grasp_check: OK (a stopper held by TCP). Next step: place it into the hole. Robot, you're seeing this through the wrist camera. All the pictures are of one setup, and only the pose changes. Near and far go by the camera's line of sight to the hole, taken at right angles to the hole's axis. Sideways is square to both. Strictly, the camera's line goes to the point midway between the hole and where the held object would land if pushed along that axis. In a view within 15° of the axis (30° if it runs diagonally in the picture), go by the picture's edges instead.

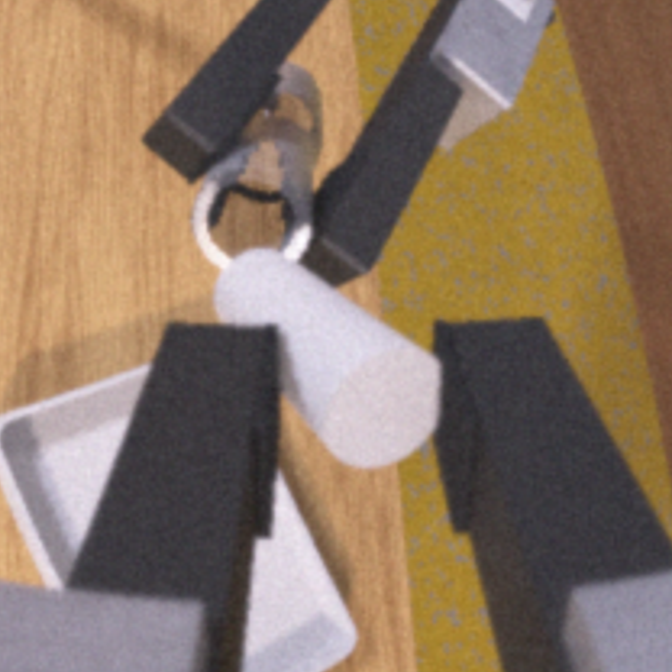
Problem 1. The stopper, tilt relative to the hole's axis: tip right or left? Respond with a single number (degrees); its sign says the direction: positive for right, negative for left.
-25.1

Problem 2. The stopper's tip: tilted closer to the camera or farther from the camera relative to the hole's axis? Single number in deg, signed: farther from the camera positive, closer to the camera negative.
6.2

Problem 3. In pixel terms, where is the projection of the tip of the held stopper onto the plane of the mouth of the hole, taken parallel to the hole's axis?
x=266, y=245

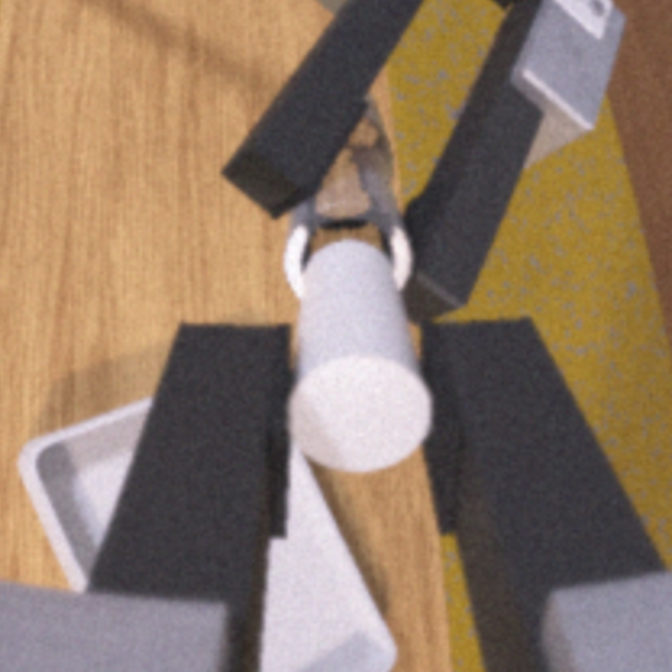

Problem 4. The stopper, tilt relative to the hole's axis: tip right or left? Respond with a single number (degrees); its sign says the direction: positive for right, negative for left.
0.1

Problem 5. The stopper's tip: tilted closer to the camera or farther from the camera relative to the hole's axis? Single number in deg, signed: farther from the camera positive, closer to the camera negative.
0.0

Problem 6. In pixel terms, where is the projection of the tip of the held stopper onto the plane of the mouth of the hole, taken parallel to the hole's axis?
x=347, y=262

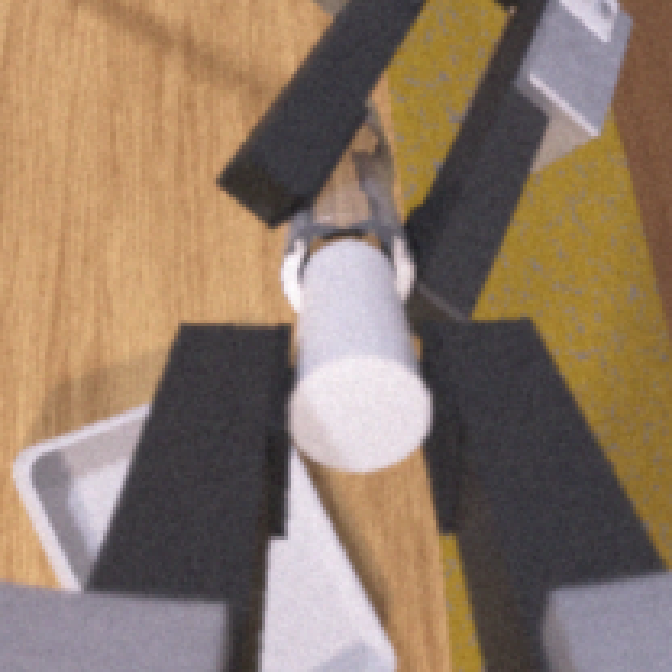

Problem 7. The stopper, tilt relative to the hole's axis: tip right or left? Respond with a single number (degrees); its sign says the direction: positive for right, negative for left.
0.0

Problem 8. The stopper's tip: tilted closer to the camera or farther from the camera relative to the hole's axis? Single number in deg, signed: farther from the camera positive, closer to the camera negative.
0.0

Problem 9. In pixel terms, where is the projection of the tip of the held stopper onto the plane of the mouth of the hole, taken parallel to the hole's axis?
x=347, y=275

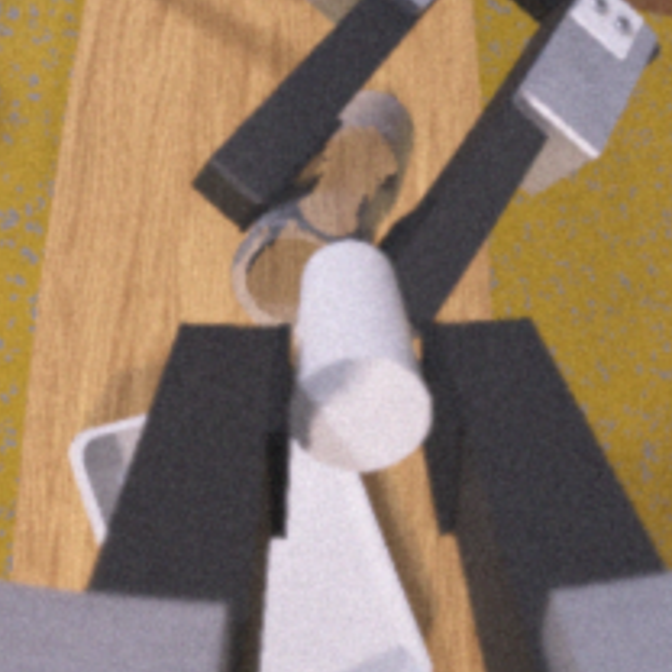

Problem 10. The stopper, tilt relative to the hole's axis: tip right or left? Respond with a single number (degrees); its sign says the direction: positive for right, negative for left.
-9.6

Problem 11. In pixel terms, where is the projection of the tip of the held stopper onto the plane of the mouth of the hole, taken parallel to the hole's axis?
x=353, y=270

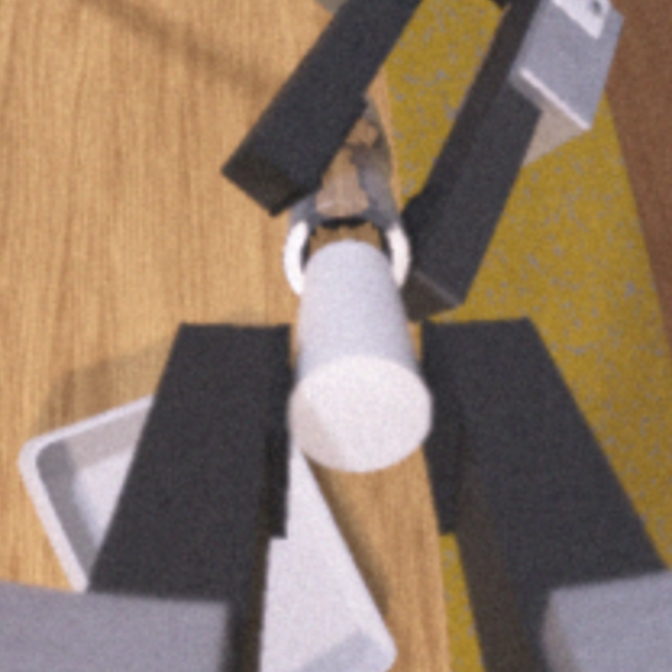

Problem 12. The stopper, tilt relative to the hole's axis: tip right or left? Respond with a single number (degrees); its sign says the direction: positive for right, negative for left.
0.0

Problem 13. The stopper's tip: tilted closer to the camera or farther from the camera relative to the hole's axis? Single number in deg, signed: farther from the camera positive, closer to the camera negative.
0.0

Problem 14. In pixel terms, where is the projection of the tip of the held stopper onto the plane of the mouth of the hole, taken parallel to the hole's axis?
x=346, y=259

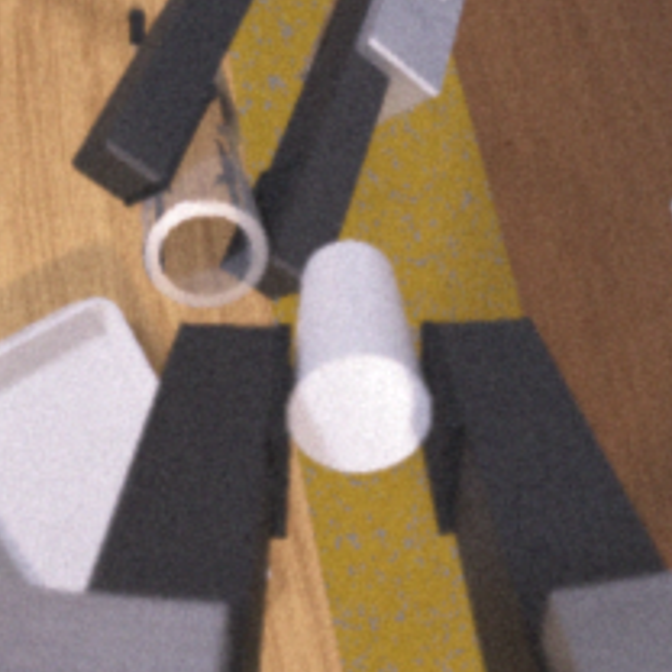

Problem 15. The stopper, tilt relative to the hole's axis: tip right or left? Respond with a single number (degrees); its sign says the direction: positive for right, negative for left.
9.3

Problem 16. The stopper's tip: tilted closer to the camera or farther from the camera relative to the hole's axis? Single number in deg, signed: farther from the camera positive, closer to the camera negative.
10.4

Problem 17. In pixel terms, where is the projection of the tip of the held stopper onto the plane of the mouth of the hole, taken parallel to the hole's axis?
x=329, y=242

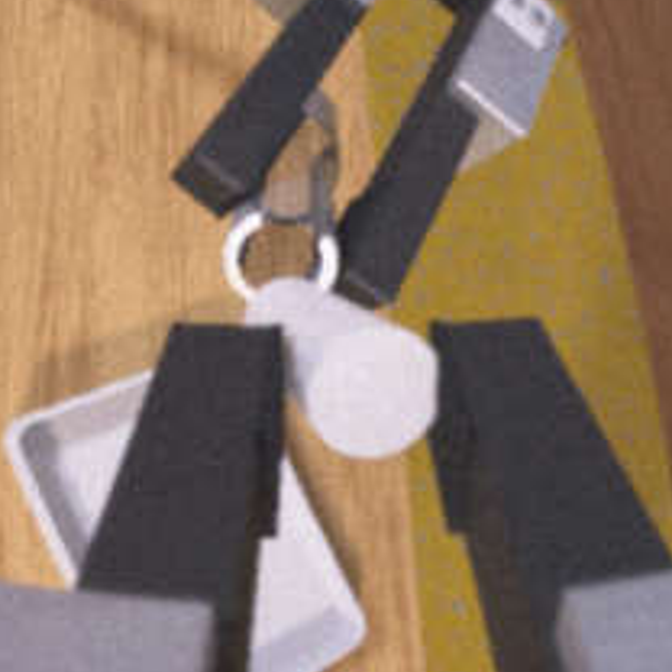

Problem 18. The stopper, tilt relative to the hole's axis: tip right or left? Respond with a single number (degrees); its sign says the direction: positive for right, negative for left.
-15.2

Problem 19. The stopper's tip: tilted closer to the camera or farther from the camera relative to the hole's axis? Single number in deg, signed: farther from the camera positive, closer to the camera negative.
16.1

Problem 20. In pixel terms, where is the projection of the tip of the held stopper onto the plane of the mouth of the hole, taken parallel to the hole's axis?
x=293, y=262

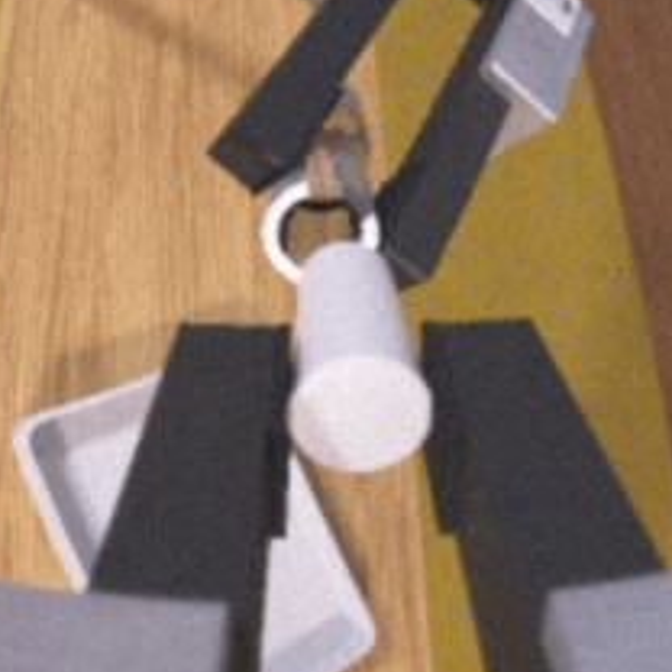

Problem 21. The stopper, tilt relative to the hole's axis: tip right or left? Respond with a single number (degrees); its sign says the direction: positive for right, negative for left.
-0.8

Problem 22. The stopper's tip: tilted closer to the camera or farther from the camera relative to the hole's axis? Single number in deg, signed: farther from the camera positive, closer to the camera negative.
0.2

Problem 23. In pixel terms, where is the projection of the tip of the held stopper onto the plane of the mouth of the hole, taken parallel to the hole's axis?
x=341, y=235
